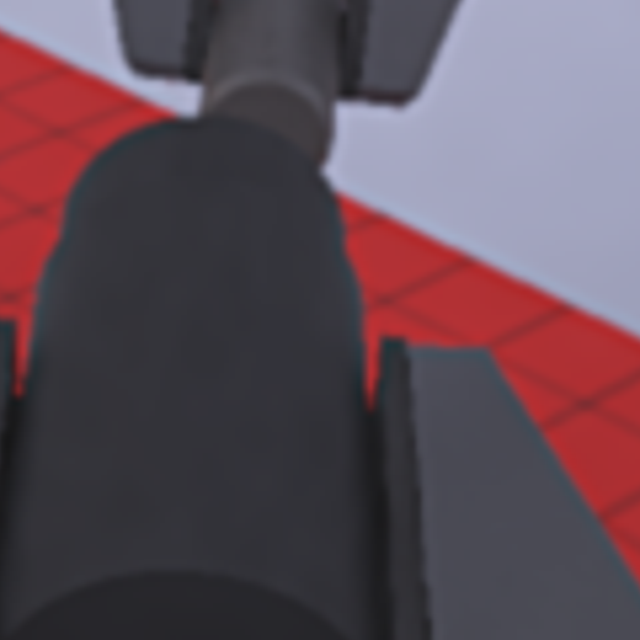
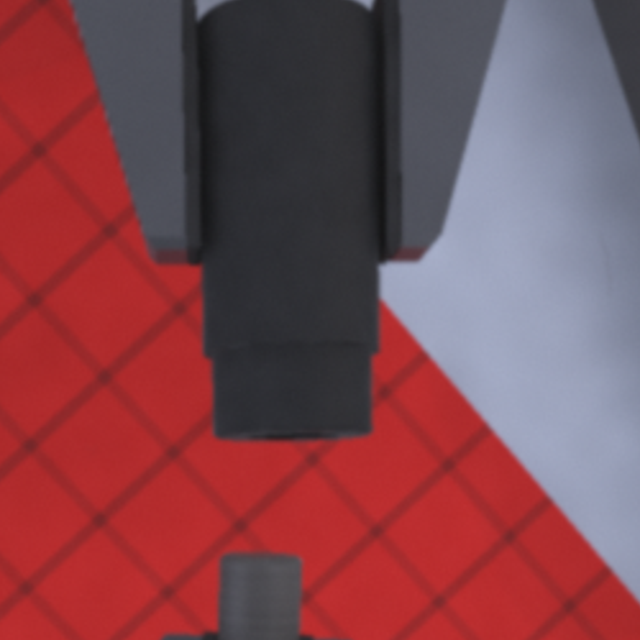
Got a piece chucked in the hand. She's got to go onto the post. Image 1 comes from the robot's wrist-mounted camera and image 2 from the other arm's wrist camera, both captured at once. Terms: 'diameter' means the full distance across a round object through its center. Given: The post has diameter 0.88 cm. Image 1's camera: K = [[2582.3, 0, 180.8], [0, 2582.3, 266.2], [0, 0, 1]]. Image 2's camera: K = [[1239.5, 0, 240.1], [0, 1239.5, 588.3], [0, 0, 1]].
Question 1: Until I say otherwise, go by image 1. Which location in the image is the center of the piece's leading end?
(202, 236)

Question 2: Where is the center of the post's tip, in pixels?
(264, 137)

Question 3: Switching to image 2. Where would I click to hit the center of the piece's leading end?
(292, 436)

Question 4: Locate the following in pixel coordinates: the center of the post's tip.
(261, 554)

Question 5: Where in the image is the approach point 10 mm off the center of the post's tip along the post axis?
(264, 458)

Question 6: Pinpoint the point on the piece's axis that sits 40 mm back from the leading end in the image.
(286, 45)

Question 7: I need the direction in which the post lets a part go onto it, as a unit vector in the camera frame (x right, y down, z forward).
[-0.03, 0.99, 0.11]

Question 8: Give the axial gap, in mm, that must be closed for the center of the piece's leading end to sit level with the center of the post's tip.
12 mm

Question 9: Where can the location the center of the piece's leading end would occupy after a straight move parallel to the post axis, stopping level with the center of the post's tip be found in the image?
(288, 555)

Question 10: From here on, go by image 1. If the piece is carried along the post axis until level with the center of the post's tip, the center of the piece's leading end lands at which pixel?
(217, 142)

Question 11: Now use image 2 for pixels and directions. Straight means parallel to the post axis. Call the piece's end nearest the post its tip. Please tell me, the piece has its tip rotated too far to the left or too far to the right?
Too far to the right.

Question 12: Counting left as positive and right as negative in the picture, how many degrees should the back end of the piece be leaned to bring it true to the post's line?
-3.1°

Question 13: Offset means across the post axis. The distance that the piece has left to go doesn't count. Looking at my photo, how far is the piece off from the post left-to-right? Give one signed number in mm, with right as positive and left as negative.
+3 mm

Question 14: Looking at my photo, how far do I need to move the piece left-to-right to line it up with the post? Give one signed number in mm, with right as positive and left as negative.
-3 mm

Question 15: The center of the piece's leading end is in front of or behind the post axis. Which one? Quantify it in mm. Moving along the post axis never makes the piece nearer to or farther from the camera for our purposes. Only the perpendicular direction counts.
Behind, 1 mm

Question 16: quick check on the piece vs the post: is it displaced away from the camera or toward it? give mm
away from the camera, 1 mm

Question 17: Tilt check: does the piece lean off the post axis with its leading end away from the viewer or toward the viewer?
Toward
